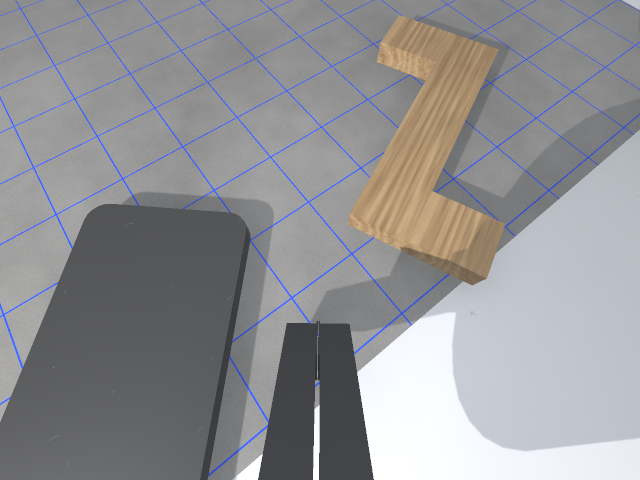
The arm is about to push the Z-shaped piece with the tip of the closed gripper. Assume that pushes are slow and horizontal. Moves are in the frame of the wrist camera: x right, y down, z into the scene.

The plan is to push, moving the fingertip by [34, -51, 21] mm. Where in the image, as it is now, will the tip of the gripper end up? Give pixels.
[391, 207]

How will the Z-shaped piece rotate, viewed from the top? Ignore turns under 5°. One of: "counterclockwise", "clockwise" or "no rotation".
no rotation
